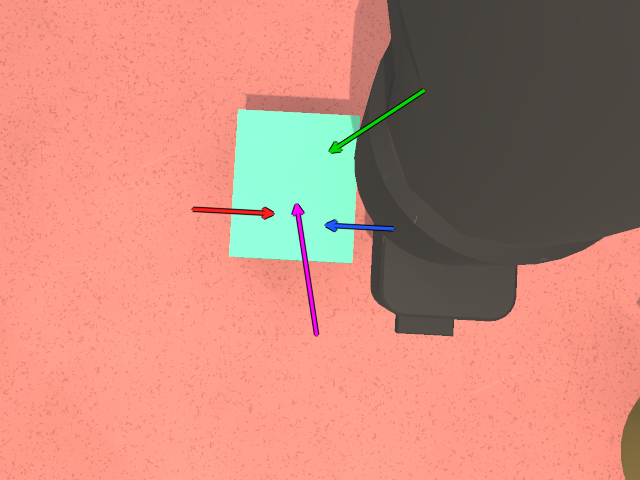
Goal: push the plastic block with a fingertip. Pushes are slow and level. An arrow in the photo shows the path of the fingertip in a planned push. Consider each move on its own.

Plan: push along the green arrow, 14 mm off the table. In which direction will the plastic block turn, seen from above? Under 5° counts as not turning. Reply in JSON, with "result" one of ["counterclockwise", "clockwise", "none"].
{"result": "counterclockwise"}

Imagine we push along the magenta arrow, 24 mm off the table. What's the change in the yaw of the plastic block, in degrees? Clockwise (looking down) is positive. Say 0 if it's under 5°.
0
